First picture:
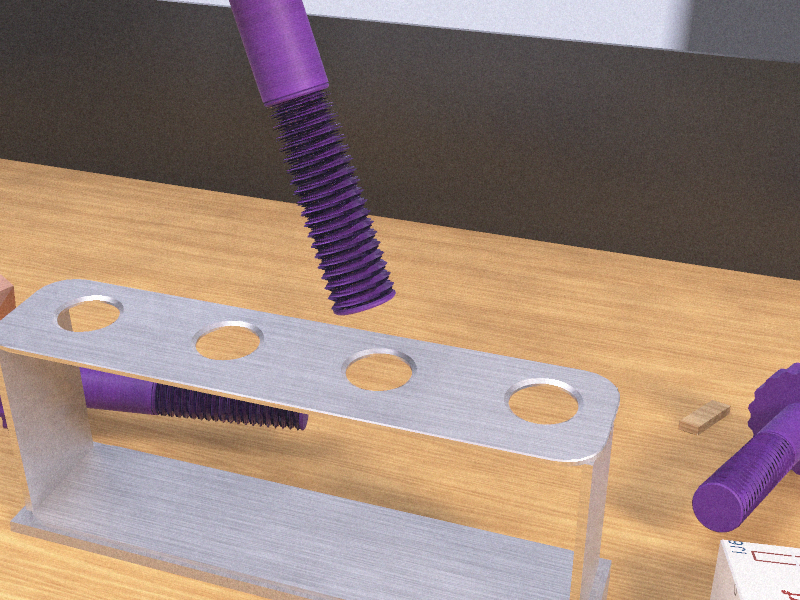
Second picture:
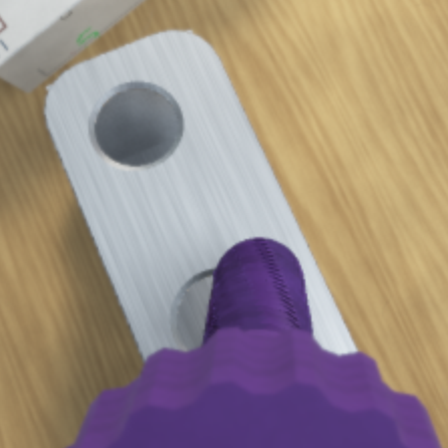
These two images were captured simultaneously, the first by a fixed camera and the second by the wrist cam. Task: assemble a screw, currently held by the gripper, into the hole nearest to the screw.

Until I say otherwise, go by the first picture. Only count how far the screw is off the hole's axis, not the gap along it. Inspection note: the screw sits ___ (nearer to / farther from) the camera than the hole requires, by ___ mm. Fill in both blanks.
Nearer to, 8.6 mm
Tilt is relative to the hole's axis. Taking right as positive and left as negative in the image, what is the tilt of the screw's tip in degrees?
16°
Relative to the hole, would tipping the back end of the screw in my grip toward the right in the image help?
Yes
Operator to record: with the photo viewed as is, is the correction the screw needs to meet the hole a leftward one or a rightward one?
Rightward
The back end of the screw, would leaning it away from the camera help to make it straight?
No
